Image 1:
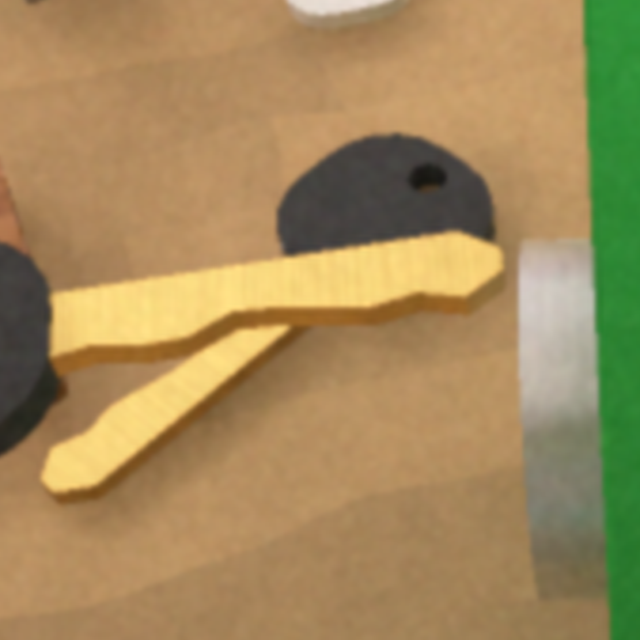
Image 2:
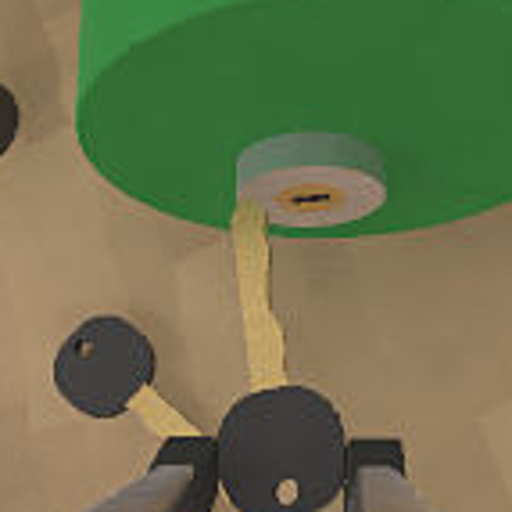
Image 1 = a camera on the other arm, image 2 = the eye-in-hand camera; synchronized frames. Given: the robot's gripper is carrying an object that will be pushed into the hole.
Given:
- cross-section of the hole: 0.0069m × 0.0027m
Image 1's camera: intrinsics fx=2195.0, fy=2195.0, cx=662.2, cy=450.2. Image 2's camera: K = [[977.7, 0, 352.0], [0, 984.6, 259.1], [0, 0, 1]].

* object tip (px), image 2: (248, 200)
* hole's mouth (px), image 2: (311, 198)
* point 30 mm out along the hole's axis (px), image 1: (127, 441)
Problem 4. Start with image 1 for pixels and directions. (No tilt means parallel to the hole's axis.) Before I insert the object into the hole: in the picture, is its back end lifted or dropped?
Dropped
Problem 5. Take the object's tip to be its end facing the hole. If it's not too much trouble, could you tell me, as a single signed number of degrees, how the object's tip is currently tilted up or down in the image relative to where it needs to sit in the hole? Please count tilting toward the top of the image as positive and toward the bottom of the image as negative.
+6.1°
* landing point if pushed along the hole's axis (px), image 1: (526, 267)
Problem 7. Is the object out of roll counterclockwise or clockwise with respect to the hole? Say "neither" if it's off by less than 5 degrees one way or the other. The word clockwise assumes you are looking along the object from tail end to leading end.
neither
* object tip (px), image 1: (503, 268)
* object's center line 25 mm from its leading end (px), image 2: (267, 339)
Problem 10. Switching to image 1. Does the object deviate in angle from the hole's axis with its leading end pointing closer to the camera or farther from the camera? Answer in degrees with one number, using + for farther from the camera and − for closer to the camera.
1.7
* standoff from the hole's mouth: 2 mm
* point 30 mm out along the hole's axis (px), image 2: (317, 363)
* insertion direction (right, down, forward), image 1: [1.00, -0.05, 0.00]
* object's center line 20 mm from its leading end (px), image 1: (237, 309)
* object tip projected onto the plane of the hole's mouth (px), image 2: (248, 191)
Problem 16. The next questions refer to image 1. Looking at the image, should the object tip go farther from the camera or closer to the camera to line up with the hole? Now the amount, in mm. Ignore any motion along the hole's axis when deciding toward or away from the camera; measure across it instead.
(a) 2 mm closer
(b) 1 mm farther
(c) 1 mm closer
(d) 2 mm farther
a
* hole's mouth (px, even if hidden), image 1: (532, 422)
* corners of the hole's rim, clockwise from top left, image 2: (290, 197), (328, 193), (331, 199), (293, 203)
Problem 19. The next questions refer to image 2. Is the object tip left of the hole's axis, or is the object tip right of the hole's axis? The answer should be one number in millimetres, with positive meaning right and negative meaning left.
-11
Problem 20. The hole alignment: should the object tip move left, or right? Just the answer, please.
right
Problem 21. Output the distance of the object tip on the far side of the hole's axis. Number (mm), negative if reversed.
-4
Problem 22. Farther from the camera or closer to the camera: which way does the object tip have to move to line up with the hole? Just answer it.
farther
